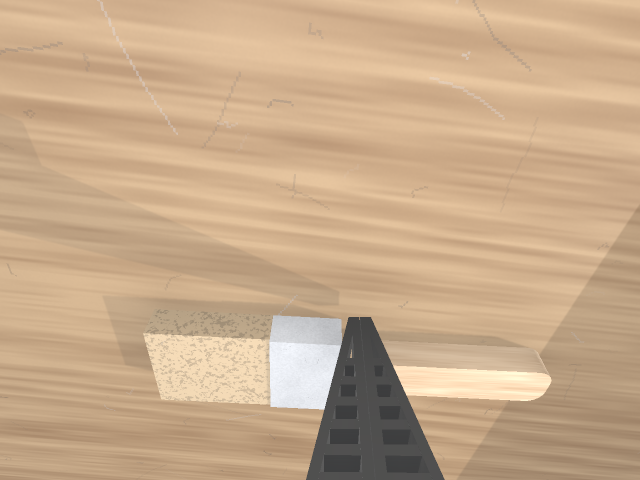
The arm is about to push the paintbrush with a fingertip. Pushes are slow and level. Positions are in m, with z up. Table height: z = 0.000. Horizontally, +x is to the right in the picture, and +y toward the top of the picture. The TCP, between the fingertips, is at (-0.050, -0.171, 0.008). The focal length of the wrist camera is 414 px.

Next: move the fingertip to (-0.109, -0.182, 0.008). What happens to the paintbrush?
It slides, and turns counterclockwise by about 5° (seen from above).
